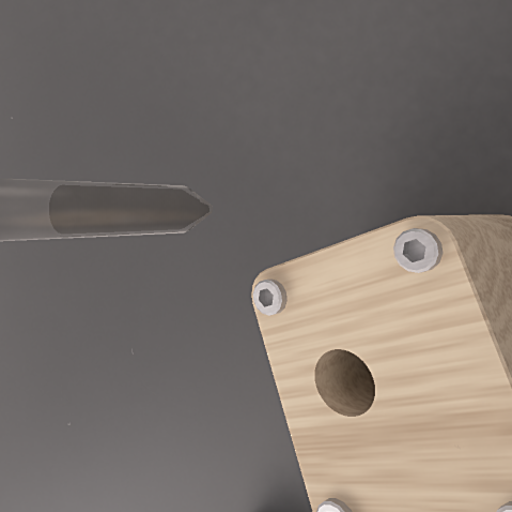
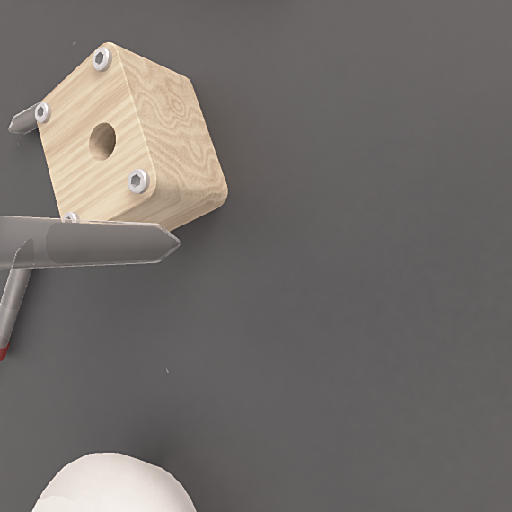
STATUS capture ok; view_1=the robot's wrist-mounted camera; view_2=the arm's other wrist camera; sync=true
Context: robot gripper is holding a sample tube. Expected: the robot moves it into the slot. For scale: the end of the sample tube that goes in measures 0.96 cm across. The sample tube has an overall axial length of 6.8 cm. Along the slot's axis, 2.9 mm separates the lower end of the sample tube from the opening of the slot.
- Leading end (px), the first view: (208, 209)
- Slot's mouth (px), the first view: (343, 382)
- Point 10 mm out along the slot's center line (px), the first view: (311, 395)
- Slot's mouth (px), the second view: (102, 141)
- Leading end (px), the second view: (176, 243)
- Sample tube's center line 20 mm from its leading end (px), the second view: (120, 243)
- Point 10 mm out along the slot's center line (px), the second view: (77, 136)
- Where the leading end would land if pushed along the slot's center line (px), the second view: (183, 243)
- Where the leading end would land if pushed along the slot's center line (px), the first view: (217, 209)
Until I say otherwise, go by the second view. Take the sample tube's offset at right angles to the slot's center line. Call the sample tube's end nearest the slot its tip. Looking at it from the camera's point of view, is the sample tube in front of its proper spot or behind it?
front
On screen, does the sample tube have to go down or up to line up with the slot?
Up
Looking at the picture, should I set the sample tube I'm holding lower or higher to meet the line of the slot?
higher
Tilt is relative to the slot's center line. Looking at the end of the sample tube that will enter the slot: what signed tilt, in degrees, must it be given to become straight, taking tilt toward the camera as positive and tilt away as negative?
-3°
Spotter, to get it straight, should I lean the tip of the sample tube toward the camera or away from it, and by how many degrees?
Away from the camera, 3°
